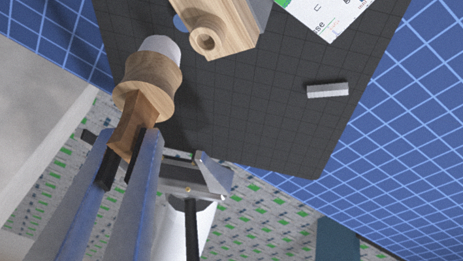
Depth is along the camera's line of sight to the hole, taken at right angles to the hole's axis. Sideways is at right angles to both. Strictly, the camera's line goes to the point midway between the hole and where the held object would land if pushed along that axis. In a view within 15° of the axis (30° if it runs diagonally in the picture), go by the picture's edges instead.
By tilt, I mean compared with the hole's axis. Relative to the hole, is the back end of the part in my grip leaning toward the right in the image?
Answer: Yes
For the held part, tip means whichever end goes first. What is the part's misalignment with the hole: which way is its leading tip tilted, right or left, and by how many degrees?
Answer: Left, 9 degrees
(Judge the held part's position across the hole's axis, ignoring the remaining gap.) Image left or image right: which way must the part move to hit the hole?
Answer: Image right
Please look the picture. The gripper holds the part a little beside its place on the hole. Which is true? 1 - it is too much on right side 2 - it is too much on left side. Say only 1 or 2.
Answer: 2
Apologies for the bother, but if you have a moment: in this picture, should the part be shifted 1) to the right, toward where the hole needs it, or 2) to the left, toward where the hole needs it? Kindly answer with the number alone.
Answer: 1
